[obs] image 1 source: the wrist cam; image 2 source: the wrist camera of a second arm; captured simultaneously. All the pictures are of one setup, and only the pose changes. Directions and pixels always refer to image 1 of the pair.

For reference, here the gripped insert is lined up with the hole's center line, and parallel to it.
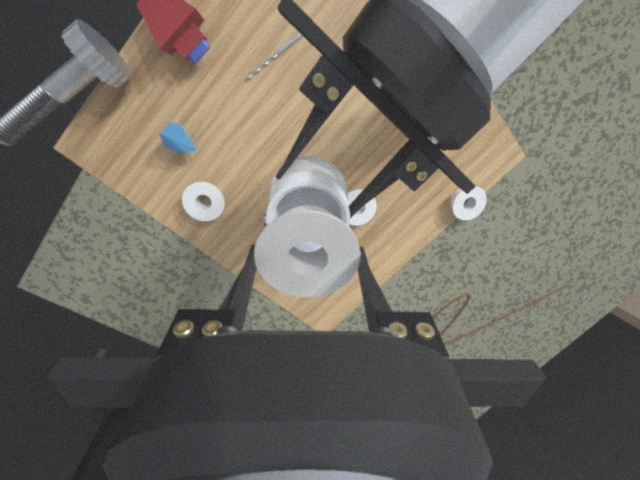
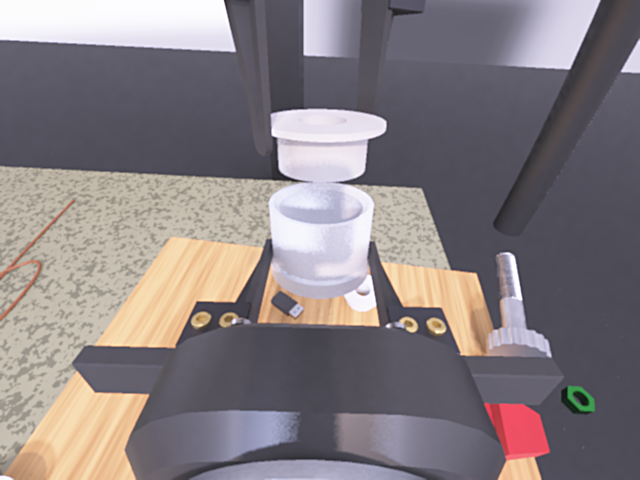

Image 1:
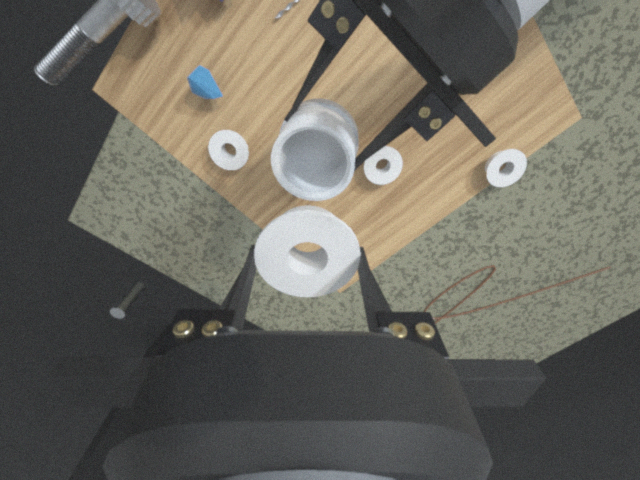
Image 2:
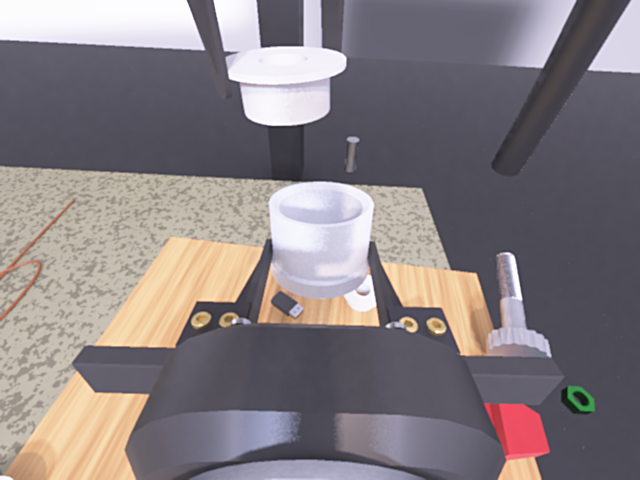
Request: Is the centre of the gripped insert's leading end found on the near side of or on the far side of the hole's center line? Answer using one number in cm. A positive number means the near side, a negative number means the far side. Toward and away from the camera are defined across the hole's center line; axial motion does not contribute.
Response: -1.8

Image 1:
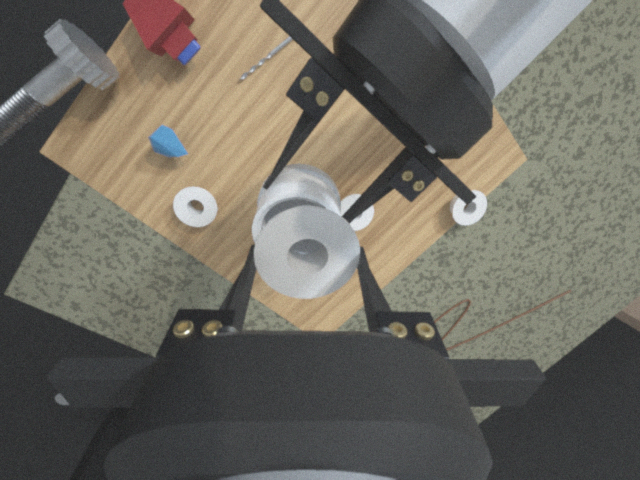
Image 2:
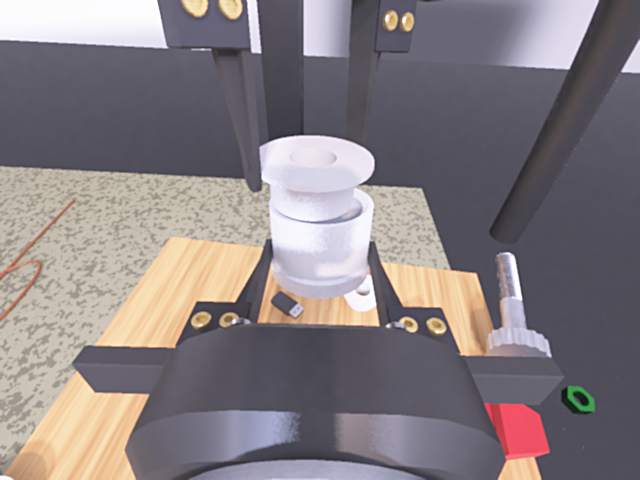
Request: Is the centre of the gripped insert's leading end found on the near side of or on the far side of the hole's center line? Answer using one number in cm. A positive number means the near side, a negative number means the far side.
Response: 0.0

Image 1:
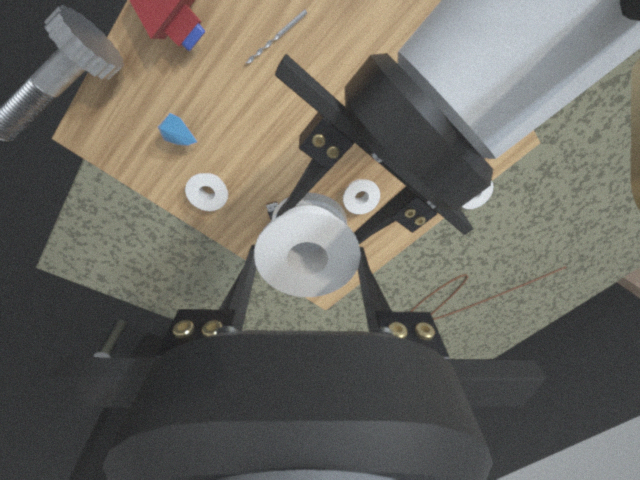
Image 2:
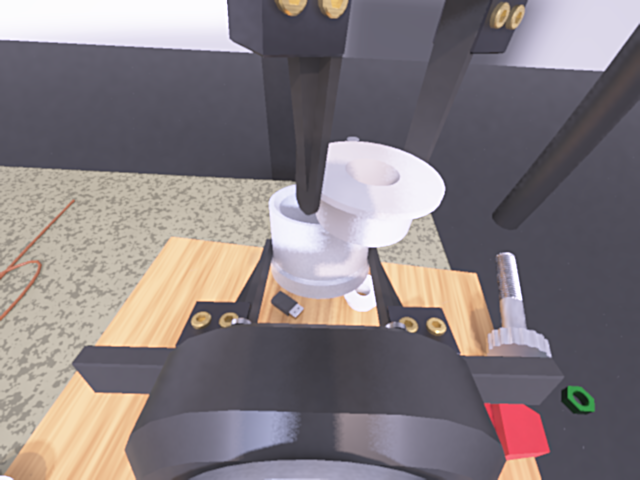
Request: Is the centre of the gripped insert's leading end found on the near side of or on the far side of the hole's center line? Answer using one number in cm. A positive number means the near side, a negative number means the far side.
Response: 2.3
